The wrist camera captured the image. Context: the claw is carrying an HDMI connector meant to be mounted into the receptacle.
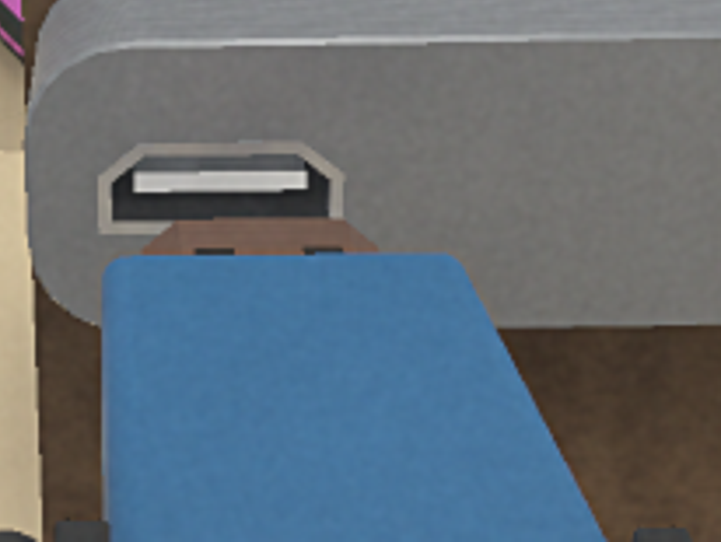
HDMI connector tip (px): [259, 252]
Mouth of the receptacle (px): [220, 187]
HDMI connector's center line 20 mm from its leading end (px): [316, 481]
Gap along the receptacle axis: 7.5 mm
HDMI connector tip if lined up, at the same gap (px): [228, 256]
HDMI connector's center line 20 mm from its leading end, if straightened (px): [299, 513]
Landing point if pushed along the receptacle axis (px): [248, 184]
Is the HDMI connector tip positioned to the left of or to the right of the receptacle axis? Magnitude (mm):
Right, 1.8 mm
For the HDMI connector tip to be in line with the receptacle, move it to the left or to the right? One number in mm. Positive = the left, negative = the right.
1.8
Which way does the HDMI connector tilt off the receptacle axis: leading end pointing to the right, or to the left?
Left
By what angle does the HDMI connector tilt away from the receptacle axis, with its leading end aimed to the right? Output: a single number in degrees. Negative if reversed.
-3
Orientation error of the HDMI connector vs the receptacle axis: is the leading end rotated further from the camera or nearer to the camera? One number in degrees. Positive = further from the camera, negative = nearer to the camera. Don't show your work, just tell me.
4
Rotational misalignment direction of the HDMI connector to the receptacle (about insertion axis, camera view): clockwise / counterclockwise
clockwise
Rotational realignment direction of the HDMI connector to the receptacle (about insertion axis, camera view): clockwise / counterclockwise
counterclockwise
